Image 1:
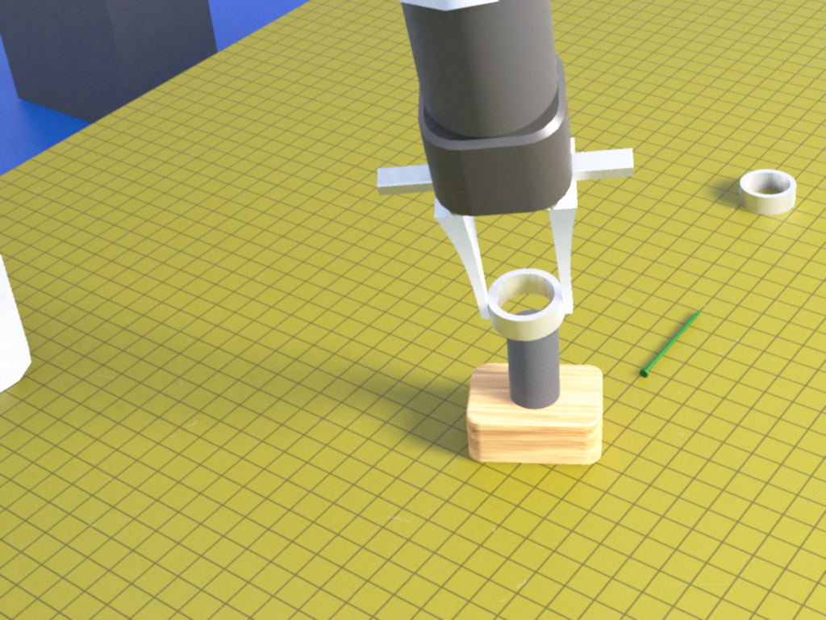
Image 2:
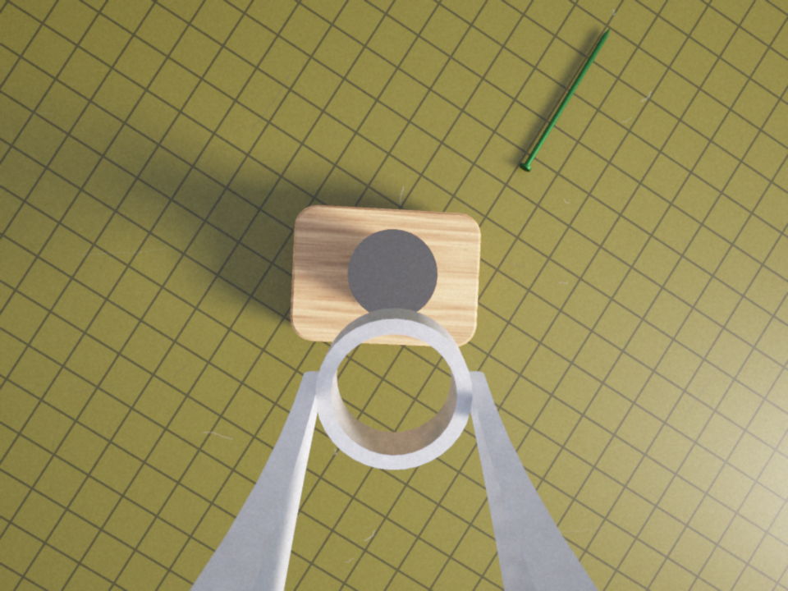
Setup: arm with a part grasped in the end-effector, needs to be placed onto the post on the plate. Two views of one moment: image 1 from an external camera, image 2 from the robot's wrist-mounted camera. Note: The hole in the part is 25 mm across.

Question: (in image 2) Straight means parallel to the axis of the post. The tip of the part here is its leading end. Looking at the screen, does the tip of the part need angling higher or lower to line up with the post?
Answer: Lower
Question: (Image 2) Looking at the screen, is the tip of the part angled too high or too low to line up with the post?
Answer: Too high
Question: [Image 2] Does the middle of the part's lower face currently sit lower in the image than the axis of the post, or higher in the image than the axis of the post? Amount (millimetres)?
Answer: lower, 23.2 mm
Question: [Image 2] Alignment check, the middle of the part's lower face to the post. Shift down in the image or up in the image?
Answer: up
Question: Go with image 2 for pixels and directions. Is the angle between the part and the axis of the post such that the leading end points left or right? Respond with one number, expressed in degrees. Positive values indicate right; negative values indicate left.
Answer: 3
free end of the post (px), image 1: (532, 325)
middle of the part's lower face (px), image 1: (527, 314)
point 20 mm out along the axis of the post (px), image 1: (530, 288)
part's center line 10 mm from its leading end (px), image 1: (525, 297)
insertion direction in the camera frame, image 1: [0.08, 0.81, 0.58]
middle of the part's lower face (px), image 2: (393, 377)
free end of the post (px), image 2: (392, 274)
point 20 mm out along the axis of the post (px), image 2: (397, 271)
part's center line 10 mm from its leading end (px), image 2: (393, 392)
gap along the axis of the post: 22.8 mm
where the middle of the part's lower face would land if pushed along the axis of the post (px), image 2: (389, 364)
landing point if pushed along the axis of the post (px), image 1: (529, 357)
